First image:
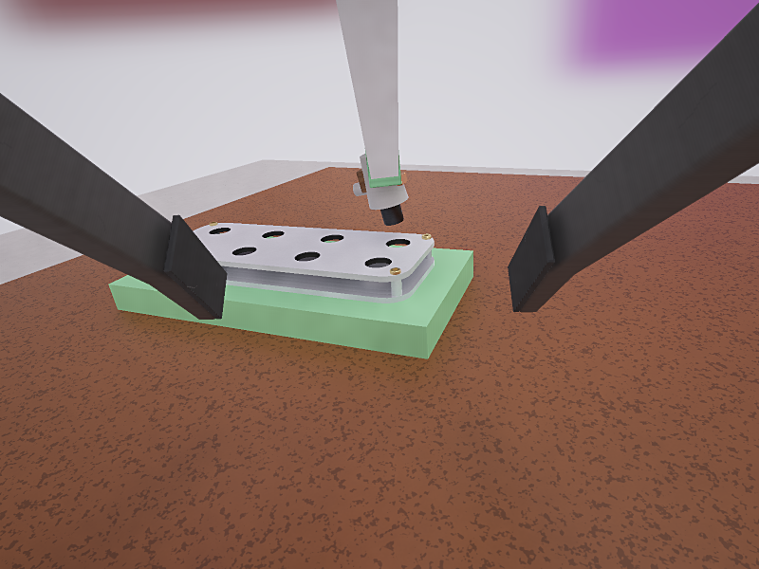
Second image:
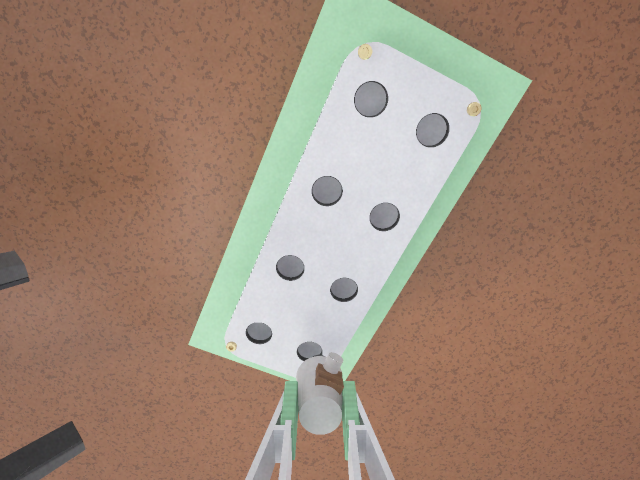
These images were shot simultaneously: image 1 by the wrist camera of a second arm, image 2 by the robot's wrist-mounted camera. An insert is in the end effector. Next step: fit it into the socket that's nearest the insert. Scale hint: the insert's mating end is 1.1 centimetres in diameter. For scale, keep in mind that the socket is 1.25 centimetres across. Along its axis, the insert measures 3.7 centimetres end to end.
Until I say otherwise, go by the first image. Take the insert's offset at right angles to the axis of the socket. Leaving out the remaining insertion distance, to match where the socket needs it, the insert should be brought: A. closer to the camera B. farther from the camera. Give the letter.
A

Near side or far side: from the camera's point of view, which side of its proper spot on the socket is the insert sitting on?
Far side

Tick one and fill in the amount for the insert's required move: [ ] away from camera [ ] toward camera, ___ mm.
Toward camera, 4.8 mm

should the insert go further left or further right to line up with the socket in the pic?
further right

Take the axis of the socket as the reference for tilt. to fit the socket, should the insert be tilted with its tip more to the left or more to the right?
left

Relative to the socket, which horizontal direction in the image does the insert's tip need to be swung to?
Left
